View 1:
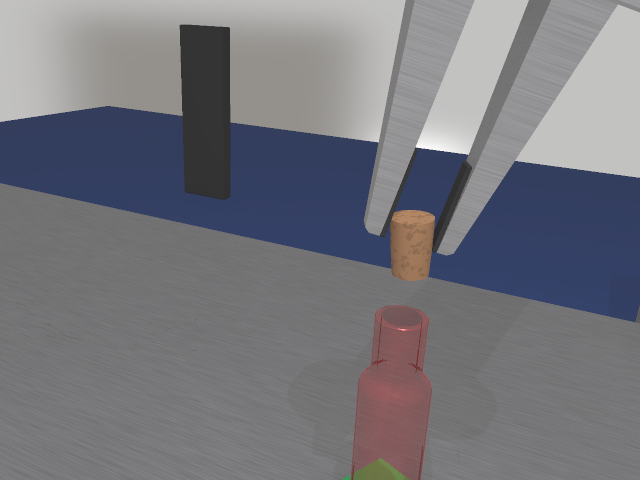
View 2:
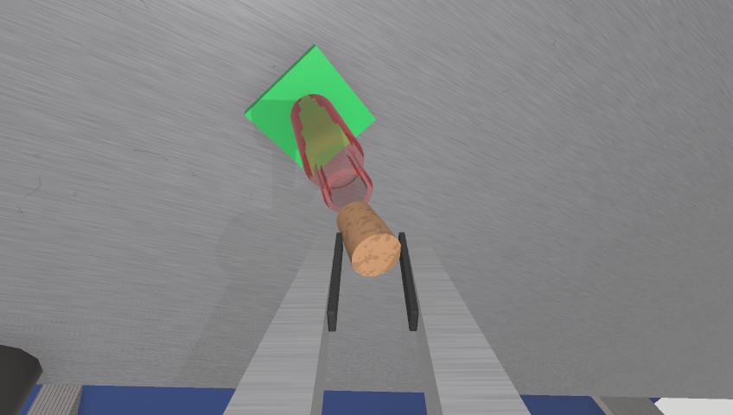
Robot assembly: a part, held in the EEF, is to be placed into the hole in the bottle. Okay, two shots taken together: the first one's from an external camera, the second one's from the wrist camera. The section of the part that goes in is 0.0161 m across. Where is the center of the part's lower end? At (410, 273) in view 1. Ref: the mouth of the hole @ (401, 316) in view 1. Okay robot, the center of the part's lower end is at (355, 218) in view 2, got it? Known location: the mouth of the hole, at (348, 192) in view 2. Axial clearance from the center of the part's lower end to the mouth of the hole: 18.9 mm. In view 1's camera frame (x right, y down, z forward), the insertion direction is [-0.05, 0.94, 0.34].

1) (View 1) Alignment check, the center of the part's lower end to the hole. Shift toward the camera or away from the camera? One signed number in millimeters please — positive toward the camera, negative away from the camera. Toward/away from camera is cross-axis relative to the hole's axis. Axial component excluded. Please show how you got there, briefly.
View 1: leading end at (410, 273), hole at (401, 316)
View 2: leading end at (355, 218), hole at (348, 192)
Let g be the gap along the axis, d the offset away from view 1's camera, and s the offset to the right in view 1
s ≈ 1.4 mm
In view 1 it looks 17.4 mm out along the axis: 0.89 g + 0.45 d = 17.4
In view 2 it looks -1.8 mm across the axis (right is positive): -0.52 d - 0.85 s = -1.8
Solving: g = 19.0 mm, d = 1.2 mm
Answer: 1.2

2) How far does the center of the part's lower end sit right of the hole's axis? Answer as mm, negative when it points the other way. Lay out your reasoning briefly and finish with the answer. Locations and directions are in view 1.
Leading end at (410, 273), hole at (401, 316)
Gap along the axis ≈ 18.9 mm
Pushed straight in, it lands at (405, 315)
Its miss has a component of 3.6 px right
Scale that way ≈ 2.5 px/mm
Offset = 3.6 / 2.5 = 1.4 mm
Answer: 1.4

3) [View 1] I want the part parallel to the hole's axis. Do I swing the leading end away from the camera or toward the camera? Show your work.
If it were straight, the part would be seen about 67° from end-on
It's seen about 66° from end-on
Its back end leans 67 - 66 = 1° toward the camera, so its leading end points away from the camera
Answer: toward

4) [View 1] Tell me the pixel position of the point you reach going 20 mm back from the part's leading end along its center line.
(412, 225)

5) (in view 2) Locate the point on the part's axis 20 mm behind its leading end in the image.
(373, 249)

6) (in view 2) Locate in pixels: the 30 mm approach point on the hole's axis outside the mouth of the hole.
(367, 232)

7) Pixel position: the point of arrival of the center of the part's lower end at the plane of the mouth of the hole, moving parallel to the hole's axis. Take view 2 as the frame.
(344, 194)

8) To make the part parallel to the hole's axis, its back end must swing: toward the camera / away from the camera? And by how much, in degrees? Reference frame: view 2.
0°

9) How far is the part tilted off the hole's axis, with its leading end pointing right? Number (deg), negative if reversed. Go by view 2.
-4

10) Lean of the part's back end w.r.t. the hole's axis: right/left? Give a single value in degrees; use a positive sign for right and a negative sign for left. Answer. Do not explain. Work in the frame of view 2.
4
